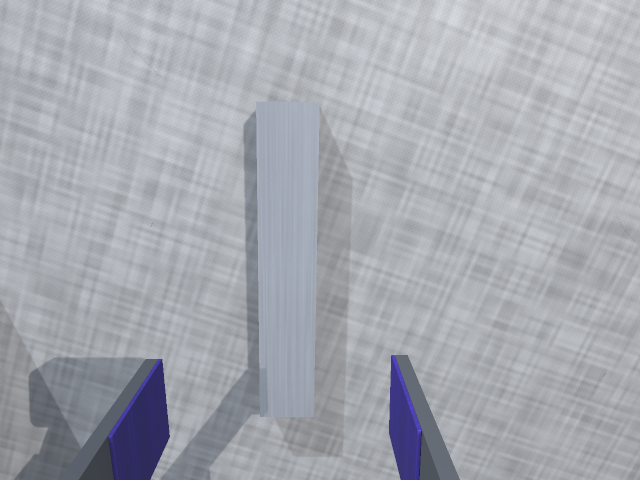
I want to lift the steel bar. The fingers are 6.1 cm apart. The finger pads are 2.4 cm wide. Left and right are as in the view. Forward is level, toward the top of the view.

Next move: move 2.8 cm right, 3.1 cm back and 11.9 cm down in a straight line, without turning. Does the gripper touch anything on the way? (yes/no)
yes
